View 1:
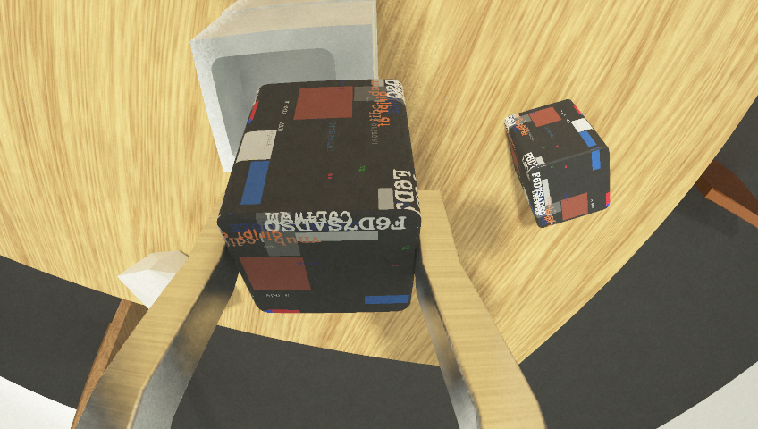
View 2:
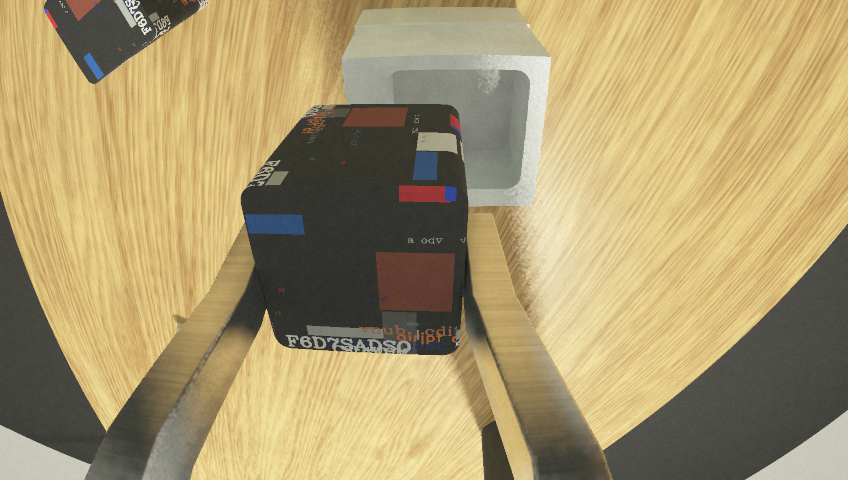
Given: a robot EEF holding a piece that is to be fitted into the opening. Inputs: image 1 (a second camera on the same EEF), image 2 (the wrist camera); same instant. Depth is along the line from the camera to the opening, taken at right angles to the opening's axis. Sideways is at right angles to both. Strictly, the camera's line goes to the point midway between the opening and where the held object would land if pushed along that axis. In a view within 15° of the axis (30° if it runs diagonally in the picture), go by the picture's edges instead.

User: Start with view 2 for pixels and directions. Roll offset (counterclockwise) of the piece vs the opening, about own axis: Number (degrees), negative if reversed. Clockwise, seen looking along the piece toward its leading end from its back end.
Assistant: -1
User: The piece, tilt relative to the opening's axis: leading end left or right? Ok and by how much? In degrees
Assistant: Right, 2°
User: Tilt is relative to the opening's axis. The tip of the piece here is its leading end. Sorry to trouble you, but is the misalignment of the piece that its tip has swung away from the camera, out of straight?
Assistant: Yes
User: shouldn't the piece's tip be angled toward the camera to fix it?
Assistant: yes
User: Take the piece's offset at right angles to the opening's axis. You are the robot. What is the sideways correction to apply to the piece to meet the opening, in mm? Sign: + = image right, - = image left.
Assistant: +27.4 mm
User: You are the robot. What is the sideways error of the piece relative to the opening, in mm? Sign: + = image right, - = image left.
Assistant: -27.4 mm
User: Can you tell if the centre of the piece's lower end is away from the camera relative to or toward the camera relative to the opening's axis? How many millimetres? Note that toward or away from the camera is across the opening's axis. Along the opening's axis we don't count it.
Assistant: Away, 1.3 mm
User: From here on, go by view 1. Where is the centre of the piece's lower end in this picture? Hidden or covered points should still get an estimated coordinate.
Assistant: x=333, y=136
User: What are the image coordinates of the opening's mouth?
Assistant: x=277, y=109
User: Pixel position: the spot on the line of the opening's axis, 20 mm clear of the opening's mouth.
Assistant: x=267, y=132
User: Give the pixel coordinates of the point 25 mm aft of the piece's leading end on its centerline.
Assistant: x=330, y=183
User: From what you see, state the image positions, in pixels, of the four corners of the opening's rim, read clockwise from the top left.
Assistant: x=208, y=58, x=333, y=47, x=342, y=157, x=234, y=161
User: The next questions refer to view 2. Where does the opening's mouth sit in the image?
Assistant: x=458, y=133
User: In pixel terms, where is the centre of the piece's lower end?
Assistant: x=383, y=173
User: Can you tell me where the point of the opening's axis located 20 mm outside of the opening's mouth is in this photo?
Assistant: x=461, y=159
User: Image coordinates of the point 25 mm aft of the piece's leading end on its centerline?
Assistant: x=374, y=208
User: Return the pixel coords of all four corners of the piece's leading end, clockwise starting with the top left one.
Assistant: x=308, y=107, x=456, y=106, x=451, y=233, x=322, y=231
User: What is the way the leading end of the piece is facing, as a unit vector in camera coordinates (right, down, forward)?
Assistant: [0.03, -0.55, 0.83]
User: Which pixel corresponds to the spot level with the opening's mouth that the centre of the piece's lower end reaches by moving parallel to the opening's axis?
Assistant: x=388, y=136
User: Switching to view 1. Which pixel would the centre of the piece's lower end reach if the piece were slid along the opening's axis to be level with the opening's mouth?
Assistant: x=339, y=104
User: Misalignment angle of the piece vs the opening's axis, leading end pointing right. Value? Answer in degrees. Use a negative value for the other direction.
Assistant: -4
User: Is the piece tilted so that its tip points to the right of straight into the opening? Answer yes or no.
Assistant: no
